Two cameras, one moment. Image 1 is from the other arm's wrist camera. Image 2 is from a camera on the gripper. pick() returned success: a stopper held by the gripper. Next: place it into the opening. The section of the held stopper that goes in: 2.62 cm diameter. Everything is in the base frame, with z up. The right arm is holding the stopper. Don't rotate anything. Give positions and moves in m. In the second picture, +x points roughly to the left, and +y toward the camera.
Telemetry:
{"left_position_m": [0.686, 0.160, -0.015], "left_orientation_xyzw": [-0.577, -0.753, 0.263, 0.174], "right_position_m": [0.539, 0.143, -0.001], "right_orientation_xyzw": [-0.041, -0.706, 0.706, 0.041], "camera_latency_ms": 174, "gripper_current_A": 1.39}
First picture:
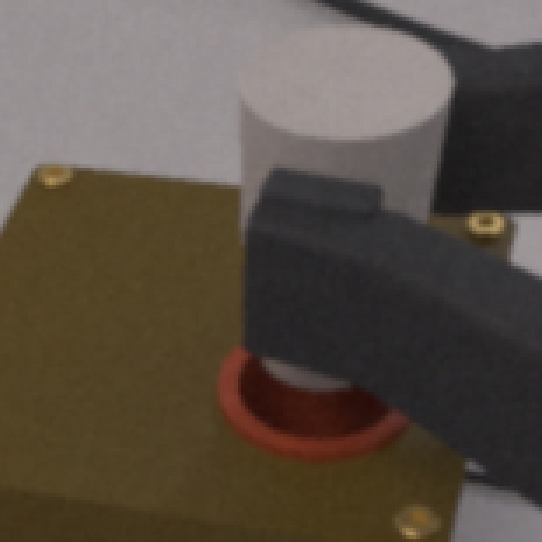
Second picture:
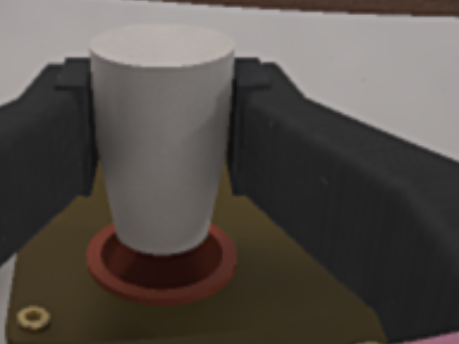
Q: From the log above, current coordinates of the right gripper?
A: [0.539, 0.143, -0.001]
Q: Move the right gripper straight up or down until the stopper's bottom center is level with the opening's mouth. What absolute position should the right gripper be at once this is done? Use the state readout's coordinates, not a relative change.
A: [0.539, 0.143, -0.008]
